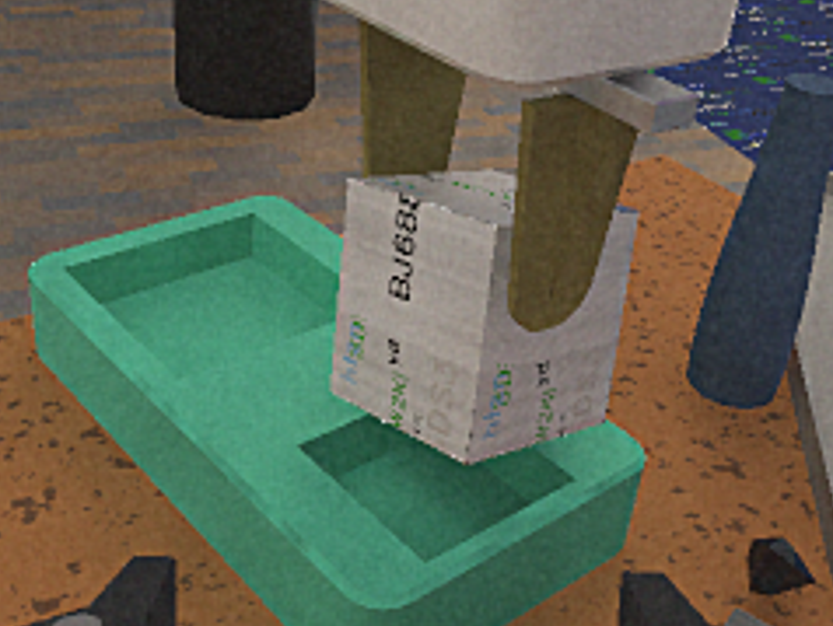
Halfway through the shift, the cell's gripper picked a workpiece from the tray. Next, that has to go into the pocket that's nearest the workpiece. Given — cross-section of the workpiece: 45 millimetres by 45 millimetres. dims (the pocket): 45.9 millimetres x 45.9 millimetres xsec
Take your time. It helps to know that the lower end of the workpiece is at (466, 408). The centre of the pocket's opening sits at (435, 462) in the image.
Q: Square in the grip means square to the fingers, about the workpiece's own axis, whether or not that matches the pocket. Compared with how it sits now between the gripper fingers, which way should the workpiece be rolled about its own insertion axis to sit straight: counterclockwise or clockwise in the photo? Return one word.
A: clockwise
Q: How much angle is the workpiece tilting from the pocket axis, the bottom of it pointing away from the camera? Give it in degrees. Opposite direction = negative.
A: -15.4
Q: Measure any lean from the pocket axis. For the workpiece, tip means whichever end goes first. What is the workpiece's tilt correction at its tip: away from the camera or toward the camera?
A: The tip needs 15.4° away from the camera.
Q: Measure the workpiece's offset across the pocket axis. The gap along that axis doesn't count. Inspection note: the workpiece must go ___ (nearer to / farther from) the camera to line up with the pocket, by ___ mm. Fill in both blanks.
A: Nearer to, 7.7 mm
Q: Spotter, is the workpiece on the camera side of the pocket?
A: No
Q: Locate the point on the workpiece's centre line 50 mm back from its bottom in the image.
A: (493, 195)
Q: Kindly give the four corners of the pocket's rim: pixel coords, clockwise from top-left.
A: (296, 445), (444, 380), (576, 479), (425, 563)
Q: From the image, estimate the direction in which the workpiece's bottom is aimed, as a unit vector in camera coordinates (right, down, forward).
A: [-0.10, 0.95, 0.29]
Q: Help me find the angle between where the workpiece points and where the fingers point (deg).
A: 14.0°
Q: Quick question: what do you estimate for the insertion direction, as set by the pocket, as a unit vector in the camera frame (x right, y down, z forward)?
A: [-0.08, 0.84, 0.53]
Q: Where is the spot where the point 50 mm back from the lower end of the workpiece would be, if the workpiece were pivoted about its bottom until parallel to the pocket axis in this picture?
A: (492, 216)
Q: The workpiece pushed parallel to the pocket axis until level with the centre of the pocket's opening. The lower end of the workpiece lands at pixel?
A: (461, 445)
